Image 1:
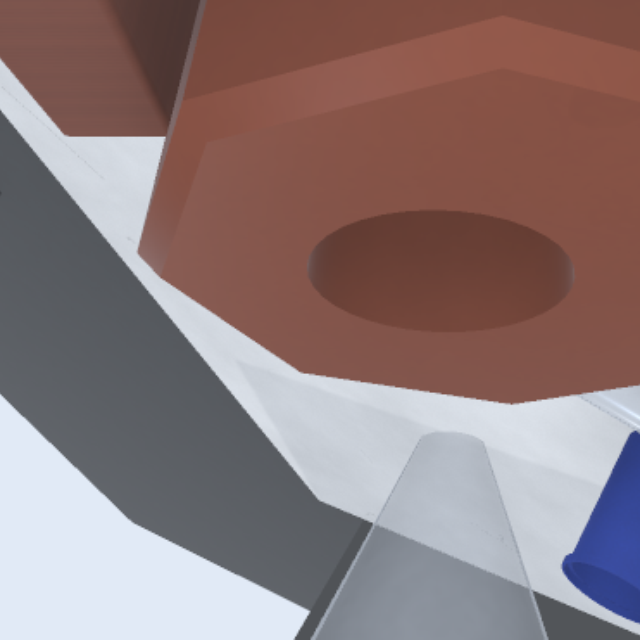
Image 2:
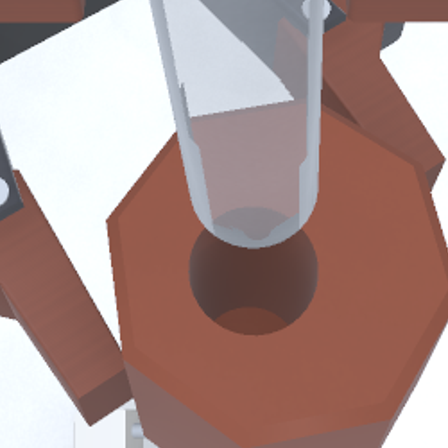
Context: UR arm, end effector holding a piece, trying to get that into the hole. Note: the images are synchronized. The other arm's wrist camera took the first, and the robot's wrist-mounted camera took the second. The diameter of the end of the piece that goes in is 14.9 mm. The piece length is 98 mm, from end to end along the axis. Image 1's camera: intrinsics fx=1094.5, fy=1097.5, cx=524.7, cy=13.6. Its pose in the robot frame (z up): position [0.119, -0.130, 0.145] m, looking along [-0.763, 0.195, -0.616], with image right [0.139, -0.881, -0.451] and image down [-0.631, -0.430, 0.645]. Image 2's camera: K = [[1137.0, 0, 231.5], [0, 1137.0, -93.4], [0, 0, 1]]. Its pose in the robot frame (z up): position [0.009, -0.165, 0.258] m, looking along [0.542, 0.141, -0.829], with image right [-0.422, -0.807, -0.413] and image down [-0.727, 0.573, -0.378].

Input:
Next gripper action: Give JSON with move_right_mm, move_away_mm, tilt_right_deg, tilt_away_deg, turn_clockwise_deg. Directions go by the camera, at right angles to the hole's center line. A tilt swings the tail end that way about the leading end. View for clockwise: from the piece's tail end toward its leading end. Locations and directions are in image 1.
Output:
{"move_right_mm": -1.1, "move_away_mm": 1.3, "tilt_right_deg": 3, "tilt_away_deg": 0, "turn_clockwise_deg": 0}
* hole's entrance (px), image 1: (441, 276)
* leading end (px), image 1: (452, 443)
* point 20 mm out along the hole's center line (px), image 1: (423, 627)
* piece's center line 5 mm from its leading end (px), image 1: (443, 536)
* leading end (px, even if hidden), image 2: (257, 225)
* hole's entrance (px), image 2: (253, 268)
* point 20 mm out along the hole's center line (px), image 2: (256, 210)
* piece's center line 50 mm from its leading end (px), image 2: (240, 27)
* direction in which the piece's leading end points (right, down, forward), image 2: [0.05, 0.58, 0.81]
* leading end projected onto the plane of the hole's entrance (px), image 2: (255, 256)
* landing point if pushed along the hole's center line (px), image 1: (459, 267)
